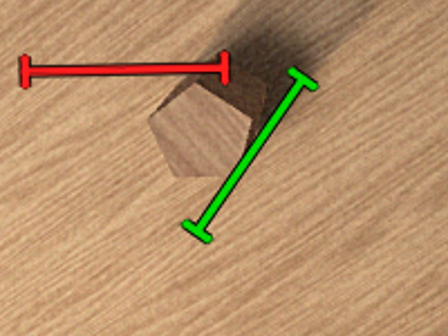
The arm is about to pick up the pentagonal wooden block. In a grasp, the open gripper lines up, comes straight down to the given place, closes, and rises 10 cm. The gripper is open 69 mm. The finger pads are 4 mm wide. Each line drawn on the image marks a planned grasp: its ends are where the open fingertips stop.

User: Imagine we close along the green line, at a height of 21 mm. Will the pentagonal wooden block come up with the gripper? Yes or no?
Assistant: No
